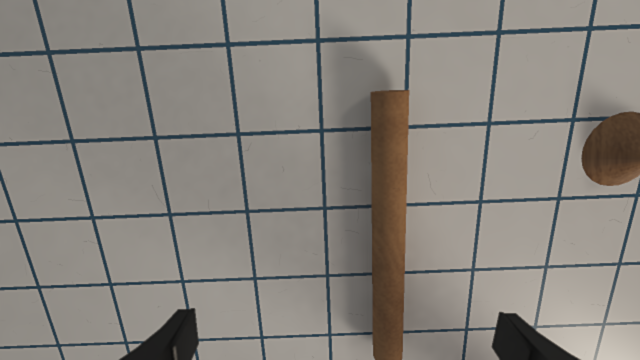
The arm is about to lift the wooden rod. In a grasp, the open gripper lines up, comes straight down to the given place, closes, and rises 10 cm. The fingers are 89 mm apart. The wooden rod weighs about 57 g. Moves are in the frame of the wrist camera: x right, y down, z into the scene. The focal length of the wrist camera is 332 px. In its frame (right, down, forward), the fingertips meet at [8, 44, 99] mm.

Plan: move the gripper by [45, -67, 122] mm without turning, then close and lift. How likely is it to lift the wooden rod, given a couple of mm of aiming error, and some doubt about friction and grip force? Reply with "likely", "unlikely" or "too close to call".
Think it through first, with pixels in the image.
Open fingertips: [332, 144] and [465, 146]
Their height above the table: 12 mm
Way in: clear.
The fingers overlap it by 12 mm from their tips.
Width at the pads: 23 mm
Once gripped, the pads press on it head-on.
Weight: about 57 g
Center of mass: [388, 239], 70 mm horizontally from the middle of where it's gripped
The pads can hold that.
Answer: likely
